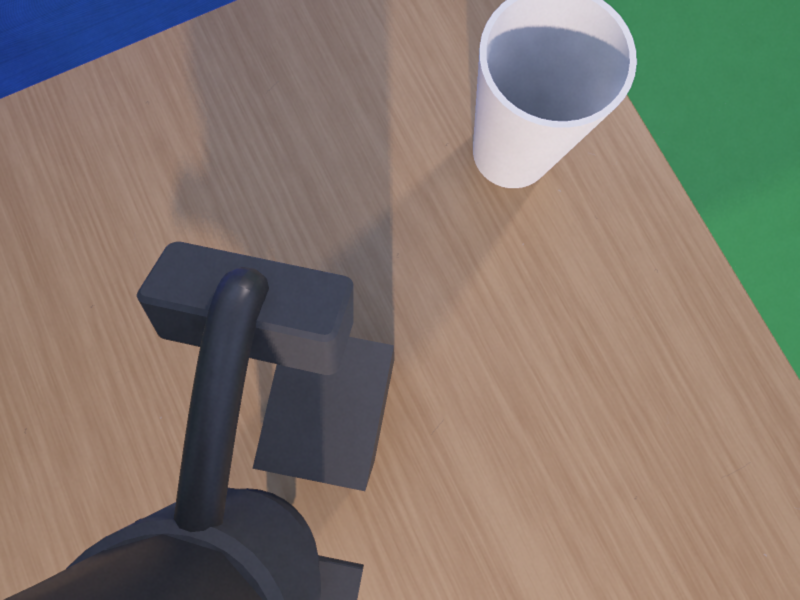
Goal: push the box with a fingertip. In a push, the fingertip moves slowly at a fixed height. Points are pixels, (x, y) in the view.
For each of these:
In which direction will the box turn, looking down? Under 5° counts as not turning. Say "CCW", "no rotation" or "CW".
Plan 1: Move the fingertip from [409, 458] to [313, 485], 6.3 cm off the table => CW
